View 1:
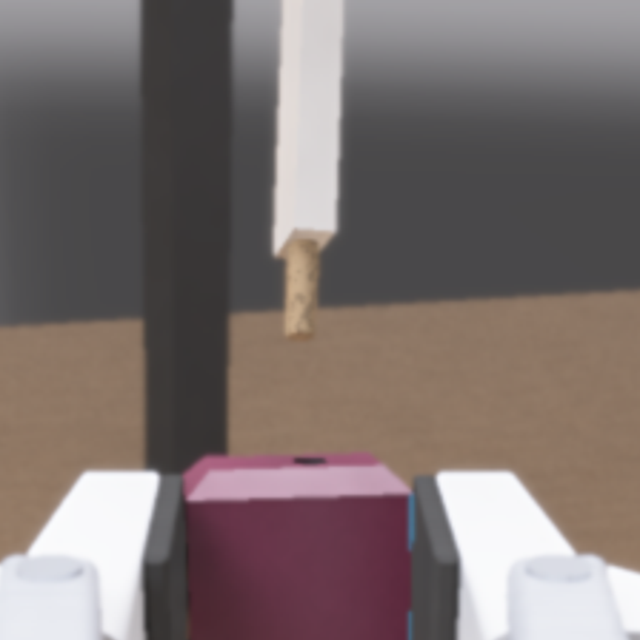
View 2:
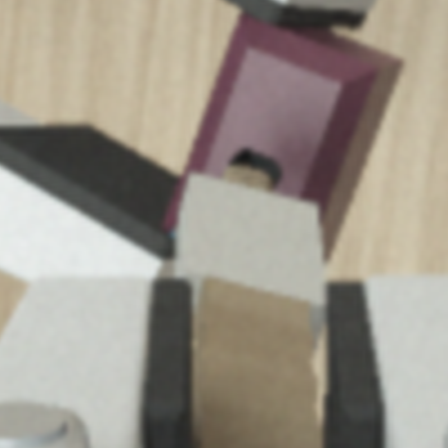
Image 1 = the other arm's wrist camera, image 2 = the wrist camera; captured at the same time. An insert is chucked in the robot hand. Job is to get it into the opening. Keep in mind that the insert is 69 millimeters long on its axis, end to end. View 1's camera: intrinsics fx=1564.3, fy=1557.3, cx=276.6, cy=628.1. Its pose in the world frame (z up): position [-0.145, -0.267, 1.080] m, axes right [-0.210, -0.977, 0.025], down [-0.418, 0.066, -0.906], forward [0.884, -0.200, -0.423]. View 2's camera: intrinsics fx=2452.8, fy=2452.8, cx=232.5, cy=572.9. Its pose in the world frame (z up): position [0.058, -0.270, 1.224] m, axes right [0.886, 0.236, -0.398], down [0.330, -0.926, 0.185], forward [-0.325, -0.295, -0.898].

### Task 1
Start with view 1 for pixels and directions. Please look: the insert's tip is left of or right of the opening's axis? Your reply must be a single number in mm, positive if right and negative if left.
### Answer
-1

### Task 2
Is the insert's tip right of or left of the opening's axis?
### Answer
Left

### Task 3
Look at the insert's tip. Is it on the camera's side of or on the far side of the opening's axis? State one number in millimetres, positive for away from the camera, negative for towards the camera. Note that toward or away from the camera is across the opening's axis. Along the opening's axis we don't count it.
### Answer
1

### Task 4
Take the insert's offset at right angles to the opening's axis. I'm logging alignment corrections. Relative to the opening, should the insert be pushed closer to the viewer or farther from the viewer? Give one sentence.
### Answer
It should be pushed closer to the viewer.

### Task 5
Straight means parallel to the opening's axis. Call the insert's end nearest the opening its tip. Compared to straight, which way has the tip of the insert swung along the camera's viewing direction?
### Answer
Toward the camera

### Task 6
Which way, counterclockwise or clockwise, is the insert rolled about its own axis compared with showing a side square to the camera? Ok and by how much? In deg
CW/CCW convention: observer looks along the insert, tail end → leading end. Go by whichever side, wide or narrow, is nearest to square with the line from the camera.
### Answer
Can't tell exactly from this view: probably between 6° clockwise and 24° counterclockwise. A closer look or another angle would help.

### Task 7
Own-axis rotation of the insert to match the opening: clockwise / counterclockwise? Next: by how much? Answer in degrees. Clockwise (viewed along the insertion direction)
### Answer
Clockwise, 4°

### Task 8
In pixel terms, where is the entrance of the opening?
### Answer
(310, 460)

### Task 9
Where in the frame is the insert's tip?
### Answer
(300, 336)

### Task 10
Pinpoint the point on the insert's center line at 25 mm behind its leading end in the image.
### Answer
(310, 54)

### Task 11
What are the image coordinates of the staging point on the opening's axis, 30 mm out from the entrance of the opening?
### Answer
(306, 103)

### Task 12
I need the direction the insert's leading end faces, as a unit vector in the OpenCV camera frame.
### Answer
[-0.04, 1.00, -0.03]

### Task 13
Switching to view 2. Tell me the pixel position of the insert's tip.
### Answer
(246, 182)

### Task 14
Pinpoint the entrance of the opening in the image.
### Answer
(255, 170)

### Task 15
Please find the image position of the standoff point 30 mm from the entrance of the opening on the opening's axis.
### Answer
(165, 207)

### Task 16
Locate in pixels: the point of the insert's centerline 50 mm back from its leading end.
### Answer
(253, 401)

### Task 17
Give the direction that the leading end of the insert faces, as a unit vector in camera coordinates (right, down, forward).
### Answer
[0.00, -0.41, 0.91]

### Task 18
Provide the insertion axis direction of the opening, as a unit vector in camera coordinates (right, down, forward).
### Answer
[0.22, -0.24, 0.94]

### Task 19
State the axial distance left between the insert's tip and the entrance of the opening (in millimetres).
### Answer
11 mm

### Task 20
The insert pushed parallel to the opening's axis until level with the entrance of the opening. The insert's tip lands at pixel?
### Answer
(274, 170)

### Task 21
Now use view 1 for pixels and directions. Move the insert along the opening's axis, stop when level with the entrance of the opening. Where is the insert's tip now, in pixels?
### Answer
(301, 458)

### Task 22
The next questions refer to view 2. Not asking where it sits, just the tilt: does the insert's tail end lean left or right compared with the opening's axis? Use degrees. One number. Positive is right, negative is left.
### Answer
13

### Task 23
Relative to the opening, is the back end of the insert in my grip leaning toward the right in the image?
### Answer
Yes
